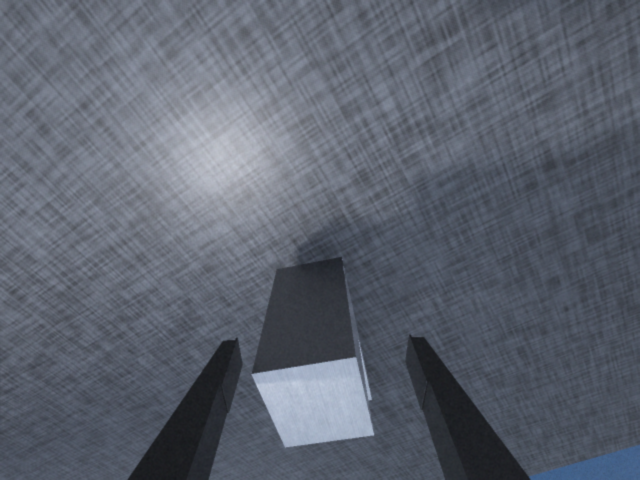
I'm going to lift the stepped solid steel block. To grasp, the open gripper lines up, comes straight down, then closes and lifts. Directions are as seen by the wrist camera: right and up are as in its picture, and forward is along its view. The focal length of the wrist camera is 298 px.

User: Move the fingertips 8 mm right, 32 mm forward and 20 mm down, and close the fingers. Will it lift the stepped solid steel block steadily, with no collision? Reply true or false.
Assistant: true

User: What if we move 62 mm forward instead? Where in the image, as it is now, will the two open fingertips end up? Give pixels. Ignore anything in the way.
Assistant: [267, 312] and [377, 310]

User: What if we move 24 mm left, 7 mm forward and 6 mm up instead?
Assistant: [186, 330] and [343, 327]
